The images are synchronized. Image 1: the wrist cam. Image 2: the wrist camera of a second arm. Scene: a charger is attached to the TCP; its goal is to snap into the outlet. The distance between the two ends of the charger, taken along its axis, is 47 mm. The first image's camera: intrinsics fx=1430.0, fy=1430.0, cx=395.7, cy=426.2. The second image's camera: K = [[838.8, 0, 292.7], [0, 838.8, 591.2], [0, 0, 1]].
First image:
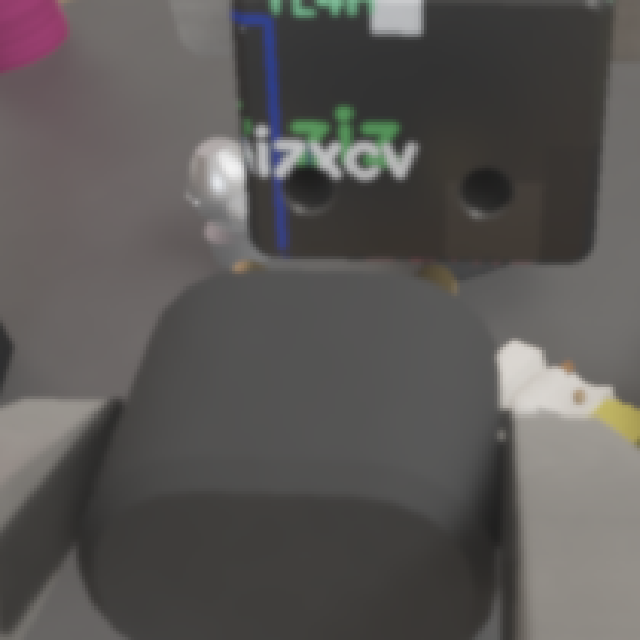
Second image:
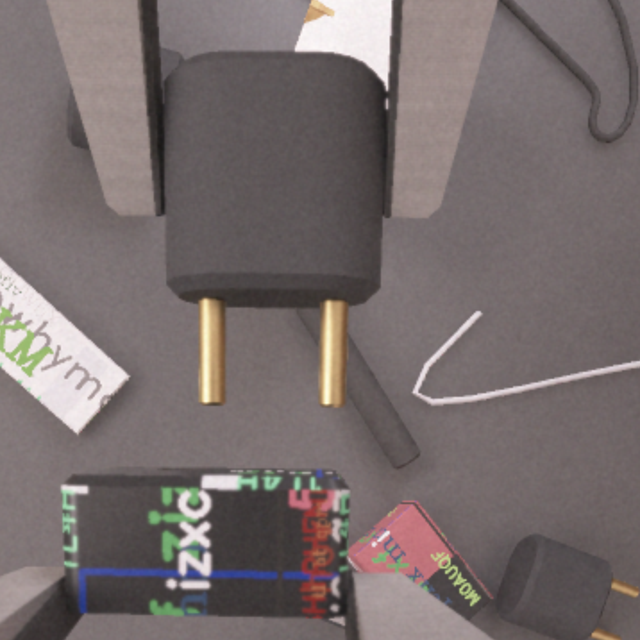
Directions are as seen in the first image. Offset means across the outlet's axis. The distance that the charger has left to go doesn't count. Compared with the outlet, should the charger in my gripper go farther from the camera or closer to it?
It should go closer to the camera.
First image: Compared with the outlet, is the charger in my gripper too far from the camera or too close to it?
It's too far from the camera.
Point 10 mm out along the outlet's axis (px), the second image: (237, 404)
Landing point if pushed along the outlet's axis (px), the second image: (271, 469)
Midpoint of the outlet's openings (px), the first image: (397, 191)
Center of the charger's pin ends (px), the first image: (342, 278)
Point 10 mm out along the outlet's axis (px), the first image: (390, 236)
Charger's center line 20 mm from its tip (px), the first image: (321, 387)
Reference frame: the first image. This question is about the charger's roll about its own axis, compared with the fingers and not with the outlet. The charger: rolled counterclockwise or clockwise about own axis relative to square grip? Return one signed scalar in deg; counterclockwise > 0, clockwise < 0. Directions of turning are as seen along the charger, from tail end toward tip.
0
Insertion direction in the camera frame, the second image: [-0.01, 0.98, 0.18]
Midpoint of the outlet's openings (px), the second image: (237, 470)
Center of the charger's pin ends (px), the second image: (272, 406)
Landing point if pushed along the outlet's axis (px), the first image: (351, 233)
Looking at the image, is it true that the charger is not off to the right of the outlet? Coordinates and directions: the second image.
No
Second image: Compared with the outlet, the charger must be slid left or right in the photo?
Left
